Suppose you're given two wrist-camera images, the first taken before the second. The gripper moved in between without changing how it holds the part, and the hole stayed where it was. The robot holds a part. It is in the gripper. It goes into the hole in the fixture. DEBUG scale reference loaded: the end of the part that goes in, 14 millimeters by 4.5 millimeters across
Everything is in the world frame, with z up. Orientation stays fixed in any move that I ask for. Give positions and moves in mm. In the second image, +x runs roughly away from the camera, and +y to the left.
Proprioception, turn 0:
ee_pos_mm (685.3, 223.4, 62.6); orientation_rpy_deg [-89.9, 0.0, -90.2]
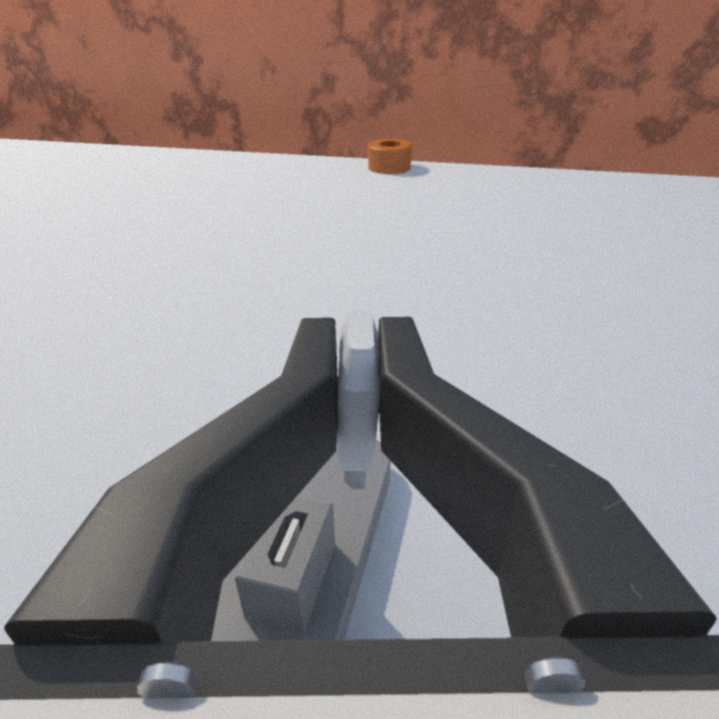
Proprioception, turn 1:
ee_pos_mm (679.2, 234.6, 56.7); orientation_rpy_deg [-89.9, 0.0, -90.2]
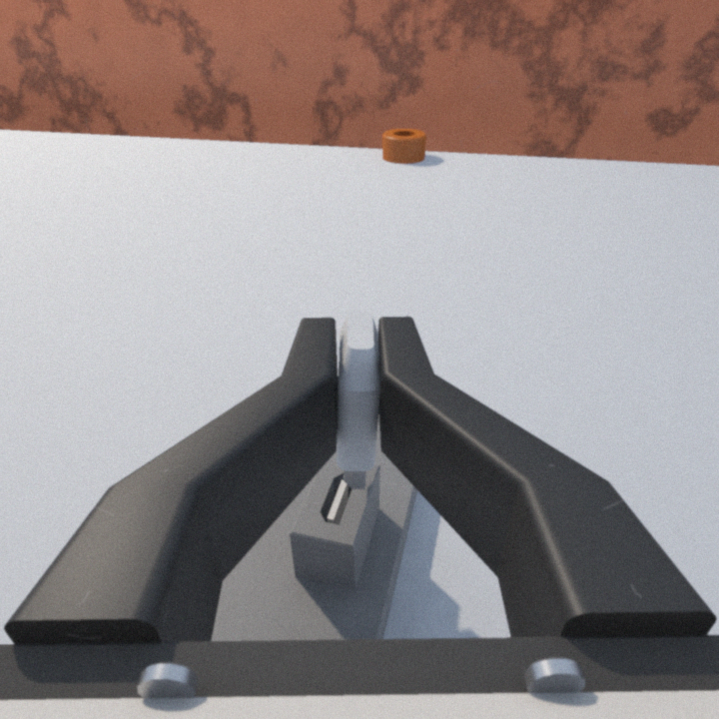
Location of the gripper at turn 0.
(685.3, 223.4, 62.6)

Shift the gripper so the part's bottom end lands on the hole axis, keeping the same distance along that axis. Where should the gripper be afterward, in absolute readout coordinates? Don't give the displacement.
(675.6, 238.3, 56.7)
